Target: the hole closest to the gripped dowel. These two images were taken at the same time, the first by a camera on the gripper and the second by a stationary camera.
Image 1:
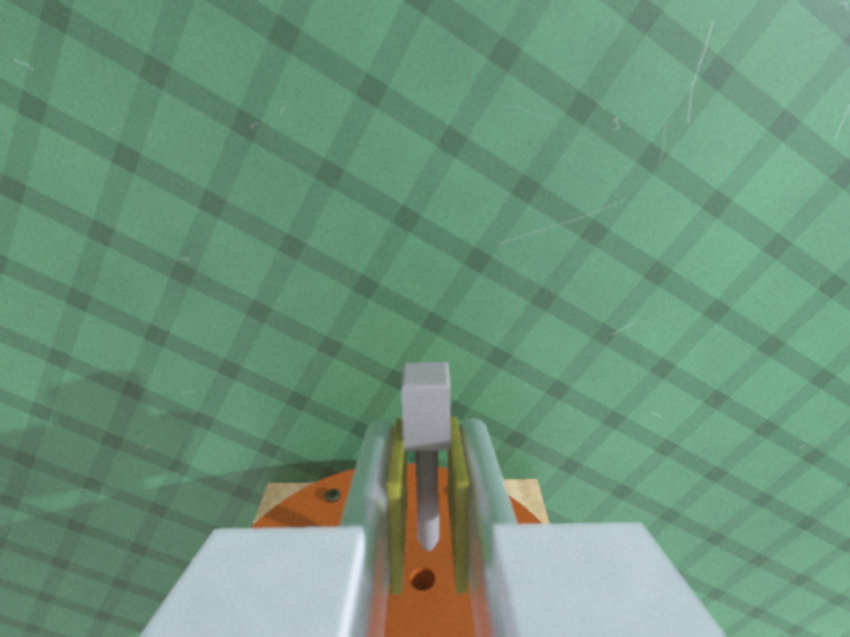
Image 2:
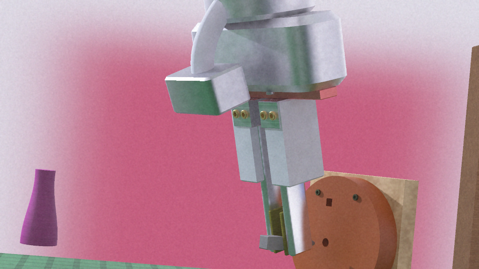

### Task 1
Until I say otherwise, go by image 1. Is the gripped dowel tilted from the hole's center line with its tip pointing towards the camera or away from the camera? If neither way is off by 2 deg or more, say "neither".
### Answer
neither
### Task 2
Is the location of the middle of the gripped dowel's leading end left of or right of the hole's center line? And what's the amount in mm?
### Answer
Right, 1.4 mm
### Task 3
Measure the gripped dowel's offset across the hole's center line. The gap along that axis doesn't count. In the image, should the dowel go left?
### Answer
Yes
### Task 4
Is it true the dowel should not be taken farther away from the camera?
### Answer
Yes
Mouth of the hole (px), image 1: [422, 578]
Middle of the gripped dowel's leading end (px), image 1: [428, 546]
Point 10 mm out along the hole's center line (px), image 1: [421, 547]
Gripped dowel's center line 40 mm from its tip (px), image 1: [425, 390]
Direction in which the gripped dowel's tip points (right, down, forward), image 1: [0.01, 0.90, 0.44]
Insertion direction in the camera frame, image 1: [0.01, 0.90, 0.44]
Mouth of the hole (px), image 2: [325, 242]
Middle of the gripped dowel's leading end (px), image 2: [313, 243]
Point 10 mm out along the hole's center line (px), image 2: [314, 242]
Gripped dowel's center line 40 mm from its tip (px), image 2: [267, 242]
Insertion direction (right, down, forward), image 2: [0.76, 0.08, 0.64]
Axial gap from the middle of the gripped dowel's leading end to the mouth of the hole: 9.3 mm
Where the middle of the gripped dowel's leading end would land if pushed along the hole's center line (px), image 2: [323, 243]
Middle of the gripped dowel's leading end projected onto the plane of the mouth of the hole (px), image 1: [428, 575]
